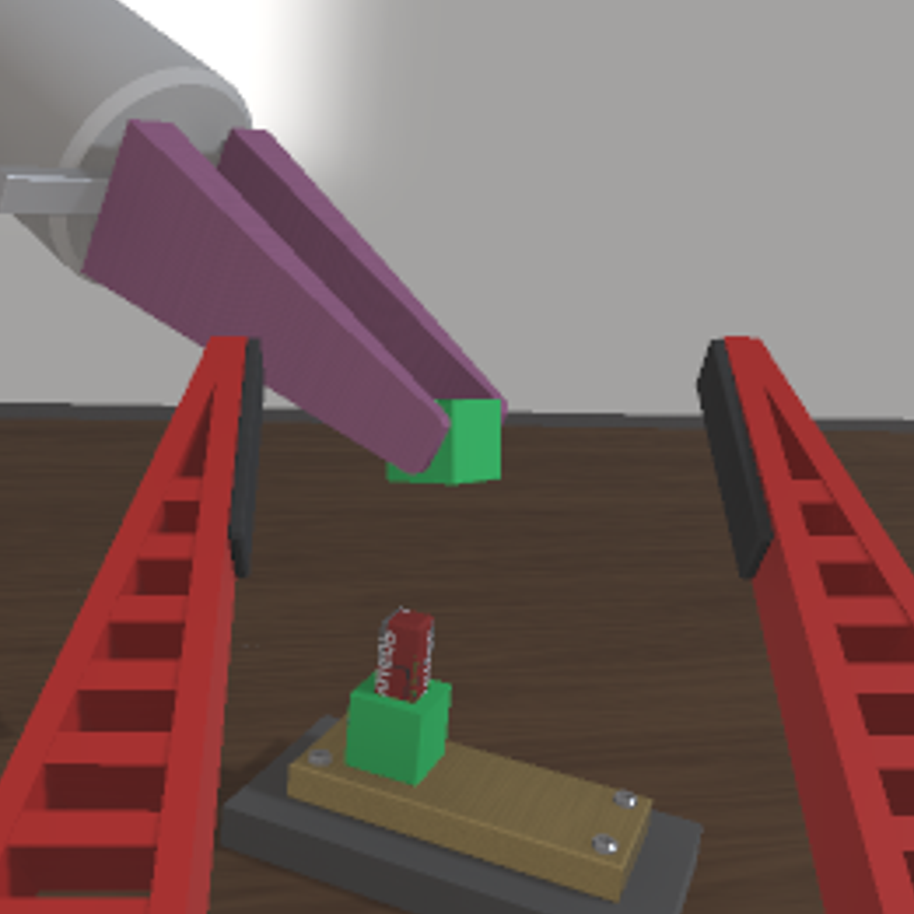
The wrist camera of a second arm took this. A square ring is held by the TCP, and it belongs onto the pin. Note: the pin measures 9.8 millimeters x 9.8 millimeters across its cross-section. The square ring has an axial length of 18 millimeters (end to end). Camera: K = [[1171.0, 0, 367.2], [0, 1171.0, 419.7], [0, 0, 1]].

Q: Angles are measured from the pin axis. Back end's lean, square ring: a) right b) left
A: b
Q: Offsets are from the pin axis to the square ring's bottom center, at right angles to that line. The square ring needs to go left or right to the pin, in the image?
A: Left
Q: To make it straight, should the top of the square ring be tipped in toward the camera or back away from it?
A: It should be tipped 11 degrees in toward the camera.
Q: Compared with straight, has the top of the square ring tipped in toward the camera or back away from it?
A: It has tipped 11 degrees back away from the camera.
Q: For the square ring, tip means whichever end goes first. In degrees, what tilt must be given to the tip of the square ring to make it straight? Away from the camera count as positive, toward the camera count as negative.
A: +11°
